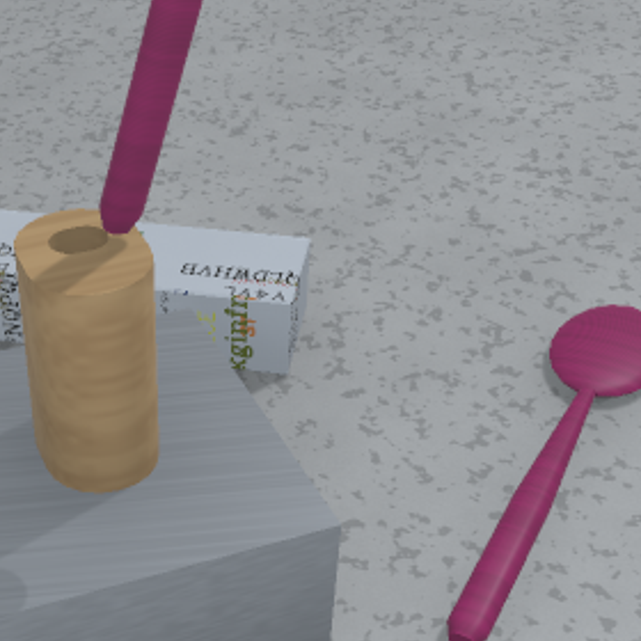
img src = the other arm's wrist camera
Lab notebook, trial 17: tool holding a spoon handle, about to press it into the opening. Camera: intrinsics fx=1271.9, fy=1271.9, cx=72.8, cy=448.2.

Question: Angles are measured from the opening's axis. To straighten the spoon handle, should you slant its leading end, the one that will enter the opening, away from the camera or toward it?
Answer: away
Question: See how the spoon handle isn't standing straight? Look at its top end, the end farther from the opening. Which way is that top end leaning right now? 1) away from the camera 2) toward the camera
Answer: 1
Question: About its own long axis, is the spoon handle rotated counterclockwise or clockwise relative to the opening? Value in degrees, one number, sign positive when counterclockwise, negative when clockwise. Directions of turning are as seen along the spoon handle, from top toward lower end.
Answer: 15
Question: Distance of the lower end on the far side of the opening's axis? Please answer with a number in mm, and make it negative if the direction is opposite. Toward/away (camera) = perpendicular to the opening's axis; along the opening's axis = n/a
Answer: -1.2
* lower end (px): (115, 228)
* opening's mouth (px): (78, 239)
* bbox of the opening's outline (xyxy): [48, 225, 108, 253]
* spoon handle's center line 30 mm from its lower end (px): (158, 71)
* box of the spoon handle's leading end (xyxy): [102, 223, 129, 234]
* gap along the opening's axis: 2.4 mm
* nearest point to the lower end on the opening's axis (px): (77, 228)
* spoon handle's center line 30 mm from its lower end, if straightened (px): (108, 71)
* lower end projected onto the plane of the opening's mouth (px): (116, 240)
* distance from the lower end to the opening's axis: 7.0 mm
